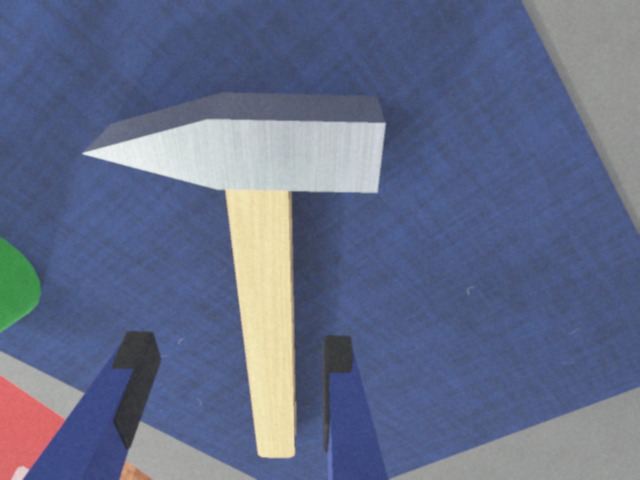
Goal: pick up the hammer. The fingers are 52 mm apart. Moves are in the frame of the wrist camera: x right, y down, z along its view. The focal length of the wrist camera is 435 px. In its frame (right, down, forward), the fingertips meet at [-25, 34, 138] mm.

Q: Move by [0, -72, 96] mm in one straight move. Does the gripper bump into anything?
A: Yes.

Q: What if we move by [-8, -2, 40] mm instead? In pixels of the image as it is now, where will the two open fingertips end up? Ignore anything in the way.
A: [175, 317] and [303, 319]

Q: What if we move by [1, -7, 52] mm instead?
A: [203, 302] and [323, 304]

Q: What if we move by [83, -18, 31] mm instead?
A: [402, 281] and [535, 284]

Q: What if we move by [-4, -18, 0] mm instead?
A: [146, 289] and [311, 292]
